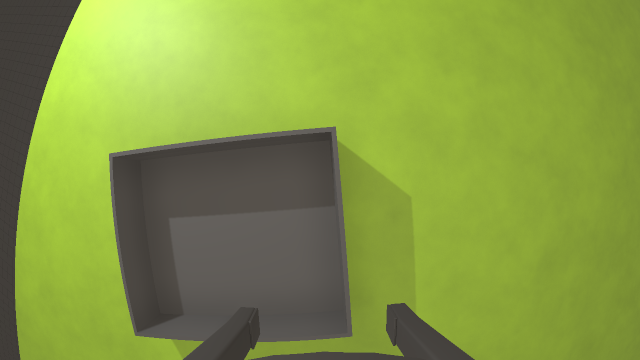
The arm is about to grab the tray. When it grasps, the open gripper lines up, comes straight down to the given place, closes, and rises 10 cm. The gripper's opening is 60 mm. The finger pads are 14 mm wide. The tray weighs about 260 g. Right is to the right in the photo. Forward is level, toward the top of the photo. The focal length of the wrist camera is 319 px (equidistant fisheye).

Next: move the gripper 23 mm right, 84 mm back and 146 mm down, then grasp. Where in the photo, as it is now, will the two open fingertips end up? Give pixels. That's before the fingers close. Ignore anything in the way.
(313, 336) and (375, 333)

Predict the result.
The fingers miss it, and close on air.
